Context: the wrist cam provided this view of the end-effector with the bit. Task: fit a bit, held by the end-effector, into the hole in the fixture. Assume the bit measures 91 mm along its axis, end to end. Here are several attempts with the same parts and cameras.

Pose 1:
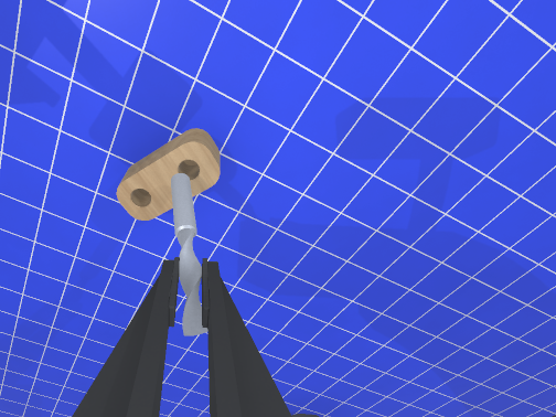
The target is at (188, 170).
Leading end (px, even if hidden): (180, 179)
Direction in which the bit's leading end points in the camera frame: [-0.12, -0.76, 0.64]

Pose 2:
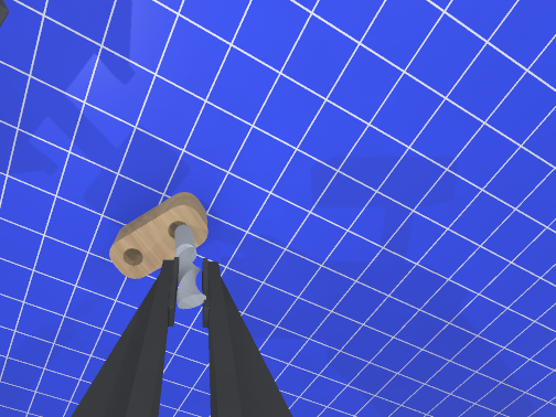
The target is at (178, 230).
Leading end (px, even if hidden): (183, 232)
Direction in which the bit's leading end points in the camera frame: [-0.09, -0.29, 0.95]

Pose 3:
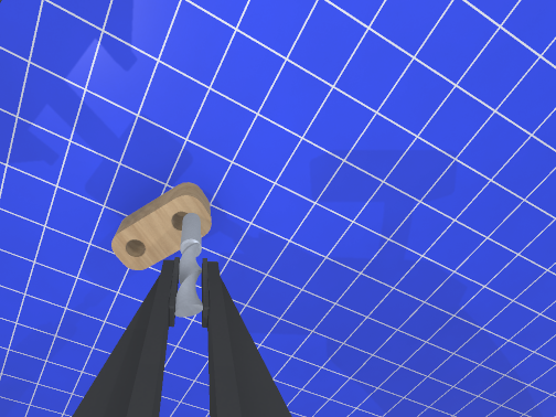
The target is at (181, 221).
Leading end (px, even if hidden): (191, 220)
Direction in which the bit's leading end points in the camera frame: [-0.02, -0.41, 0.91]

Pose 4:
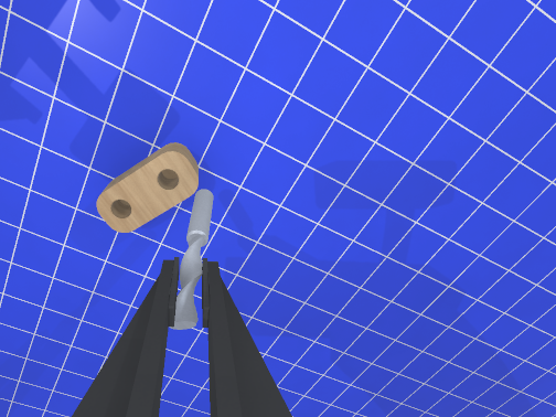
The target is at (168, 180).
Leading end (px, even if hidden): (204, 196)
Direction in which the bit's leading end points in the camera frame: [0.09, -0.63, 0.77]

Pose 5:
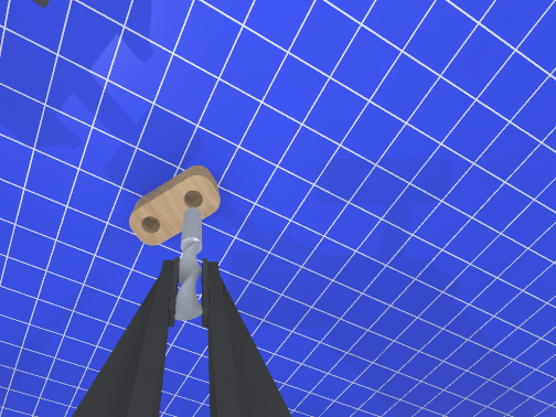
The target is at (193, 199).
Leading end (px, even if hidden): (192, 215)
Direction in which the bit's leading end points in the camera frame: [-0.01, -0.46, 0.89]

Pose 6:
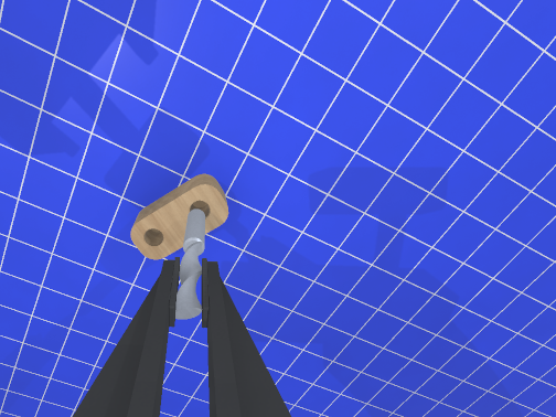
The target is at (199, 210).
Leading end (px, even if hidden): (196, 216)
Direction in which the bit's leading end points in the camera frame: [0.02, -0.45, 0.89]

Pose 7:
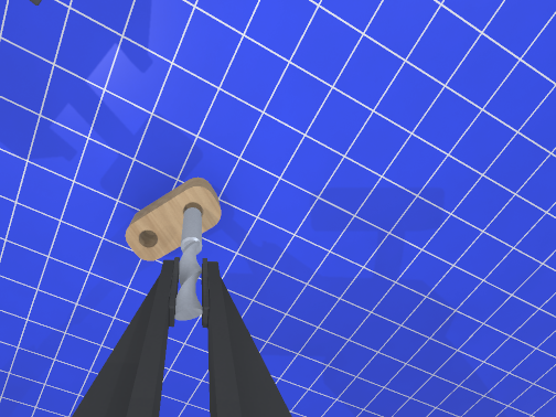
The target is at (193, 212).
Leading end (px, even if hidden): (192, 215)
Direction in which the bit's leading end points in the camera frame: [-0.01, -0.46, 0.89]

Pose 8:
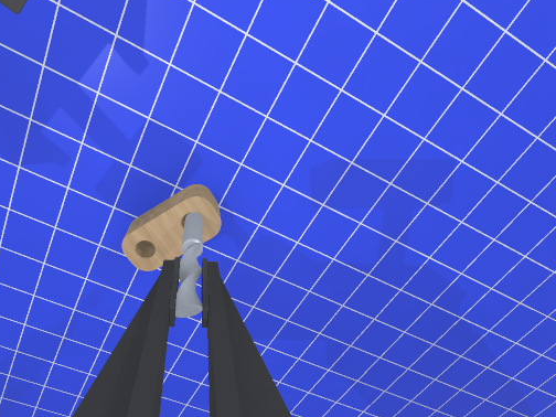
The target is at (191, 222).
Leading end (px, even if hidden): (194, 219)
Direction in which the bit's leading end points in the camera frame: [-0.01, -0.42, 0.91]
